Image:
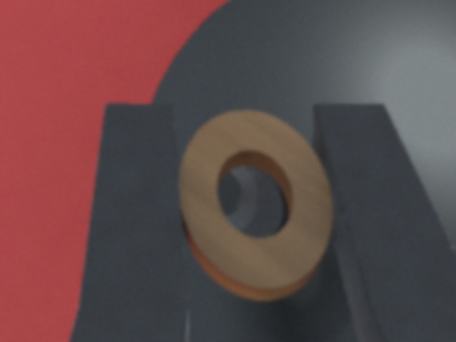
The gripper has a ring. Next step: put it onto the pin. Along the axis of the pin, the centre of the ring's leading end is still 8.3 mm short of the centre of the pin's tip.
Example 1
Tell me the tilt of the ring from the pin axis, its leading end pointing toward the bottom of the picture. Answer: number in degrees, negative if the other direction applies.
12
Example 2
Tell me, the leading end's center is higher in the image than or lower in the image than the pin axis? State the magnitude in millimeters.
2.4 mm lower
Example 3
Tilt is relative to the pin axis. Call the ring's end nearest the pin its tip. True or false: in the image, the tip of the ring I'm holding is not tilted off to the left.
False
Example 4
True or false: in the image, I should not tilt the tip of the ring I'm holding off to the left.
True
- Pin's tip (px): x=223, y=192
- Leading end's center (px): x=251, y=207
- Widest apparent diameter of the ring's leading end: 178 px
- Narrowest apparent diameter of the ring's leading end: 142 px
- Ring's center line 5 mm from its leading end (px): x=254, y=194
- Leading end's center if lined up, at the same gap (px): x=210, y=187
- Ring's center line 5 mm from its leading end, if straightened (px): x=244, y=205
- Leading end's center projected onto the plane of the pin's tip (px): x=262, y=212
